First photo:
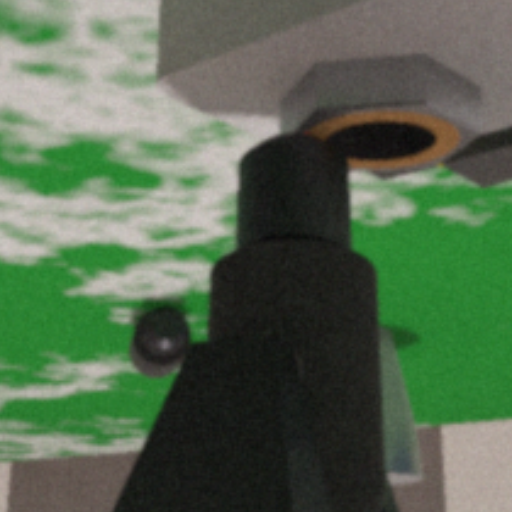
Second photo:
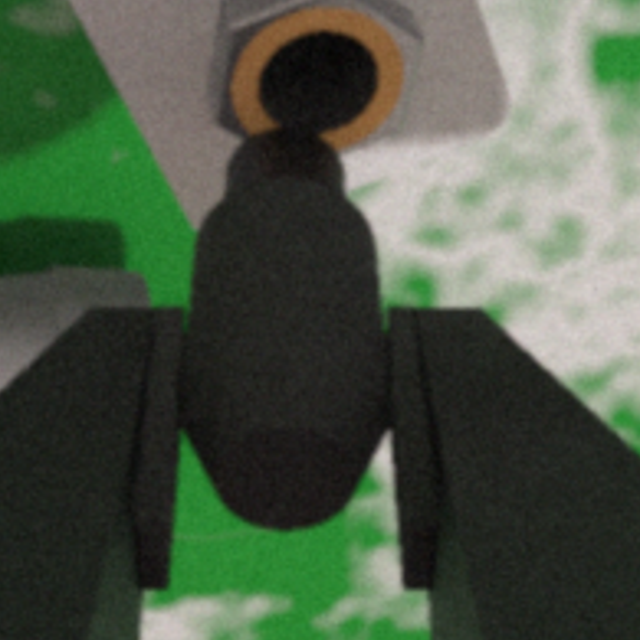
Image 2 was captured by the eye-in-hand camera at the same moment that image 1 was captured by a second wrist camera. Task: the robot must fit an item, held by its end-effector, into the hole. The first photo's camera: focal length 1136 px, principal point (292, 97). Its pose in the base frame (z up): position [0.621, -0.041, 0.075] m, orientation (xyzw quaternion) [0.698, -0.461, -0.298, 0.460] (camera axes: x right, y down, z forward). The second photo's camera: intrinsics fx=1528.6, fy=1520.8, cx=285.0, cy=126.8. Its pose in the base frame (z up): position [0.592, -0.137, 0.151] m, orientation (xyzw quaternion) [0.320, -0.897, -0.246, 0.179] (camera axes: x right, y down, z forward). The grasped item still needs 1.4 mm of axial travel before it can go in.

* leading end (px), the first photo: (293, 152)
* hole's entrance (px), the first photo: (380, 141)
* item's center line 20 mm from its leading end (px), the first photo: (293, 335)
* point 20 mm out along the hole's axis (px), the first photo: (388, 331)
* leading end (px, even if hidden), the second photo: (285, 168)
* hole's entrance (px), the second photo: (318, 83)
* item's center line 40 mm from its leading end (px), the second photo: (285, 462)
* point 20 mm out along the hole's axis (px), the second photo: (361, 210)
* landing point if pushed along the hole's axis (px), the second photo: (283, 160)
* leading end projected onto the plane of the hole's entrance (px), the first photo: (293, 140)
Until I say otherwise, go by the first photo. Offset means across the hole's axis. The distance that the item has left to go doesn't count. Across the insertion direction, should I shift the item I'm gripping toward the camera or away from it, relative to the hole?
I should shift it away from the camera.
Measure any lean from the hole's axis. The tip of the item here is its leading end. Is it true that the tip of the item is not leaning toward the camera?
Yes
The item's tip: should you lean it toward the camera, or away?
toward
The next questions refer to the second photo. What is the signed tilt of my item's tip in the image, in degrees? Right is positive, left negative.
8°
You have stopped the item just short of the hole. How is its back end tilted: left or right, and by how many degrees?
Left, 8°
